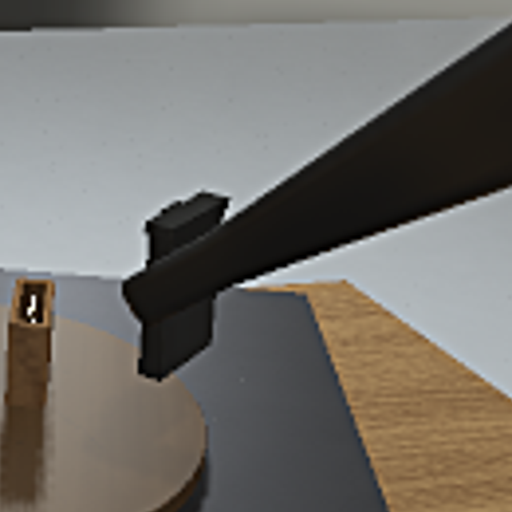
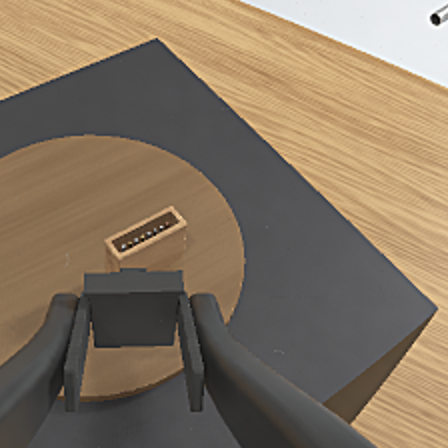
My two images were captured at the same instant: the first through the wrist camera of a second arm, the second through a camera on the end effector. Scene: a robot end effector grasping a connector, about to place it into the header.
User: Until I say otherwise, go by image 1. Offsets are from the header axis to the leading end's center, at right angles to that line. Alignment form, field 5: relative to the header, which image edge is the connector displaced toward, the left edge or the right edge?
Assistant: Right edge
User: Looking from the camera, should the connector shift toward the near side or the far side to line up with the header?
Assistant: Far side
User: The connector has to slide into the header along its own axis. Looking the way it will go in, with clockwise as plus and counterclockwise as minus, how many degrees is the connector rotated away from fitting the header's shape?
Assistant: +30.4°
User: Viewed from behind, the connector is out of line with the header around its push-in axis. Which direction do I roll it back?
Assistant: Counterclockwise
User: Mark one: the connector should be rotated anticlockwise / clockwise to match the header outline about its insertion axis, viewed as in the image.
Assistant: anticlockwise
